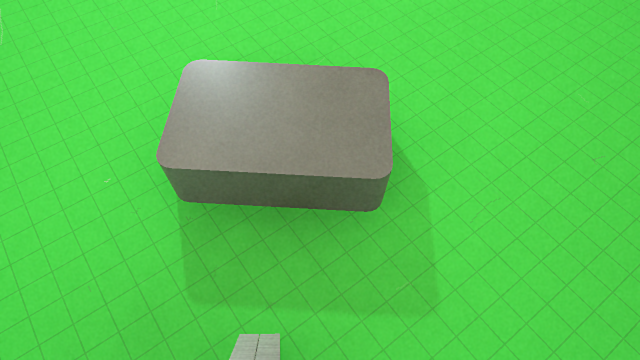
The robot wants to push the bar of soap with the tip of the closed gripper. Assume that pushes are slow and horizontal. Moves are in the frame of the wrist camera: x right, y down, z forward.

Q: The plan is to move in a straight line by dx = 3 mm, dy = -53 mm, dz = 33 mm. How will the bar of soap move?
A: It slides along with almost no turn.
